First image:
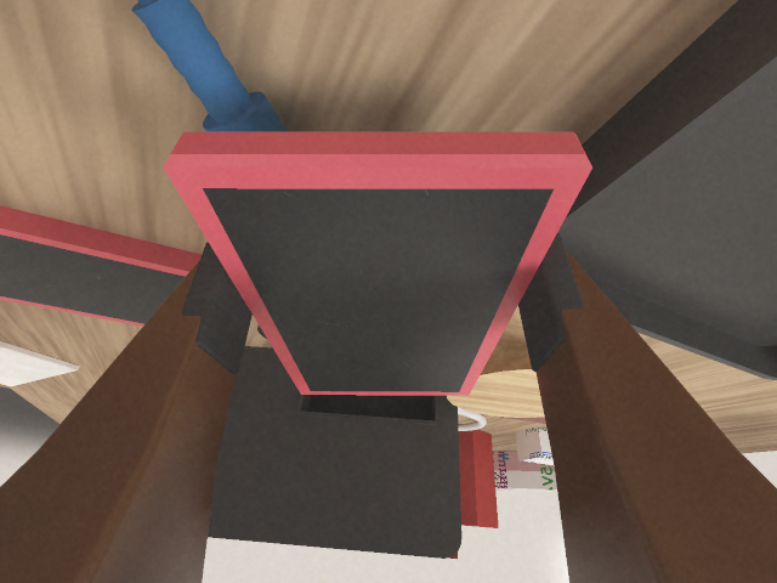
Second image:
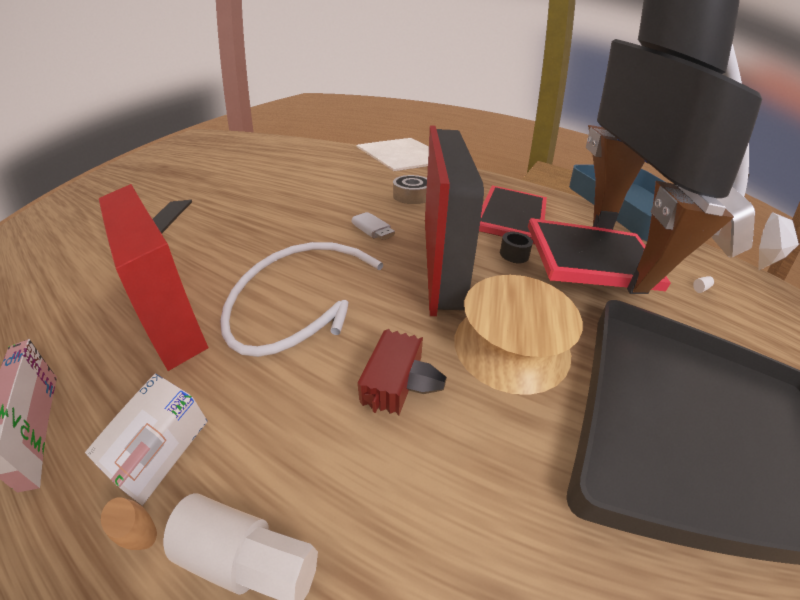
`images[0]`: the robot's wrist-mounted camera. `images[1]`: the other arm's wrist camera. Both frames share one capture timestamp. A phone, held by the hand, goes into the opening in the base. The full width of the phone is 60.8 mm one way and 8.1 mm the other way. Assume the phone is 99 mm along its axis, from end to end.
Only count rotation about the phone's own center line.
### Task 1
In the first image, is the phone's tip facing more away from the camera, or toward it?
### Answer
Away
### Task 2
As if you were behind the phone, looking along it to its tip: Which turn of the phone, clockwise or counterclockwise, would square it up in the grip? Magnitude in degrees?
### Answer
Clockwise, 0.1°
